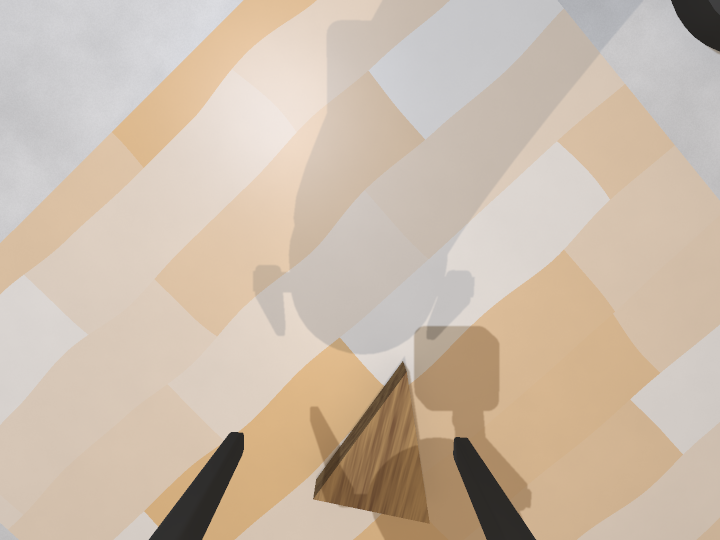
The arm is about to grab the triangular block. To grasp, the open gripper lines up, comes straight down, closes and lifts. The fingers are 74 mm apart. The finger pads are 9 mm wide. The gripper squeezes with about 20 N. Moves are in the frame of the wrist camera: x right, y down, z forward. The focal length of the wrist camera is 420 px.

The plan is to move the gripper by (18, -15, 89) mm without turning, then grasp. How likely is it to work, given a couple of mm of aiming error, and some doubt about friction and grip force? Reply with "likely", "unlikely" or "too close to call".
unlikely

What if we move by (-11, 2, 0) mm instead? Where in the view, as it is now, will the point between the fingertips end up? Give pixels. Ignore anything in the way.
(318, 451)

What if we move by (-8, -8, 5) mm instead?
(326, 417)
